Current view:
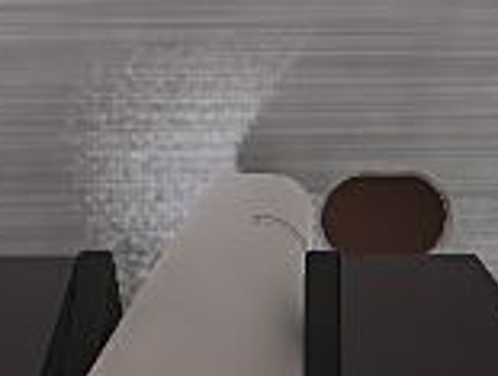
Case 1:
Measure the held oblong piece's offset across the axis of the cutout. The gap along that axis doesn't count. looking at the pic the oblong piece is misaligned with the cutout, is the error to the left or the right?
to the left
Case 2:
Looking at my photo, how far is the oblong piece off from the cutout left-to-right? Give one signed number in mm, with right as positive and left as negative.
-12.5 mm
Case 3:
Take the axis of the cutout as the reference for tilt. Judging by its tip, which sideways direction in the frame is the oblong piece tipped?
Right
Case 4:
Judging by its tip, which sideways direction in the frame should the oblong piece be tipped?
Left
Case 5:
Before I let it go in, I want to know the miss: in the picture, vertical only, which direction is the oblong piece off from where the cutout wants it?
Up
